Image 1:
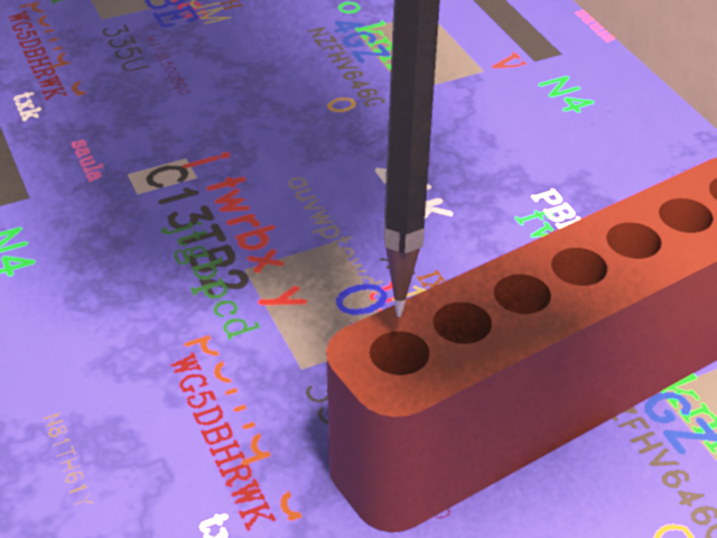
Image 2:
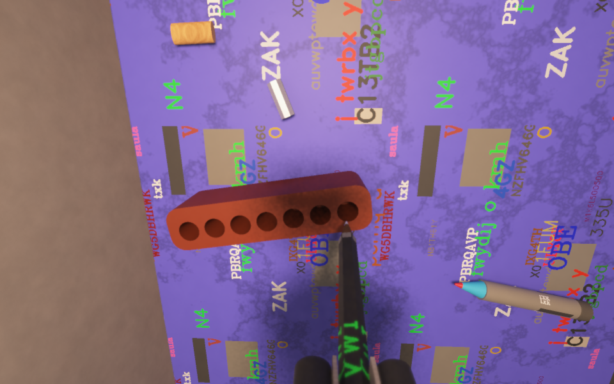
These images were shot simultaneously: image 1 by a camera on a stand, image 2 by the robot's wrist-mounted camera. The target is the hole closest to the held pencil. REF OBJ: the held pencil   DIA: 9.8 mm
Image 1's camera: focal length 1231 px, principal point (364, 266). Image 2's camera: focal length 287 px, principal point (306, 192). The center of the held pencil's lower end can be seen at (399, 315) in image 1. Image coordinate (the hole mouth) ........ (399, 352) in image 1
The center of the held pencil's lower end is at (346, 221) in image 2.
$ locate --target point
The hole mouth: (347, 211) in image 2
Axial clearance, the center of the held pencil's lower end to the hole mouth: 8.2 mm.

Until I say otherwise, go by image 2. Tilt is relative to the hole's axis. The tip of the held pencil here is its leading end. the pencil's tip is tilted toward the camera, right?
yes
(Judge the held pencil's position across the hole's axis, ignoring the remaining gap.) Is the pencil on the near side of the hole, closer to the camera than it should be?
No
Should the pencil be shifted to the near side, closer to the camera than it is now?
Yes
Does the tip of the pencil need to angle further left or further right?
Further left
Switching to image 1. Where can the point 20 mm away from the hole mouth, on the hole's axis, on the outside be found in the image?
(401, 291)
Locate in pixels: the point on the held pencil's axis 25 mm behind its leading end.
(404, 226)
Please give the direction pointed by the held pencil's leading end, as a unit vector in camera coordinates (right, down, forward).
[-0.03, 0.80, 0.60]
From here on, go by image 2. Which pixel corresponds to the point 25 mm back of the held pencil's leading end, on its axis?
(347, 242)
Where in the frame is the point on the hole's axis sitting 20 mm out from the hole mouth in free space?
(351, 223)
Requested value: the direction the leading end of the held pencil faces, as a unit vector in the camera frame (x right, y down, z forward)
[0.10, -0.36, 0.93]
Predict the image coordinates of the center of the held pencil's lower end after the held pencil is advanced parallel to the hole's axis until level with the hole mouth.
(345, 217)
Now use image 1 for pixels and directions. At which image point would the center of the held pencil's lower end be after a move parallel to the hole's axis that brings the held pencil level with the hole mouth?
(398, 339)
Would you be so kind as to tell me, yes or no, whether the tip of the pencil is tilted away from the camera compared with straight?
No
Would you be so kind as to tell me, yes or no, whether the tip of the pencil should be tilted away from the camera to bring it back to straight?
Yes
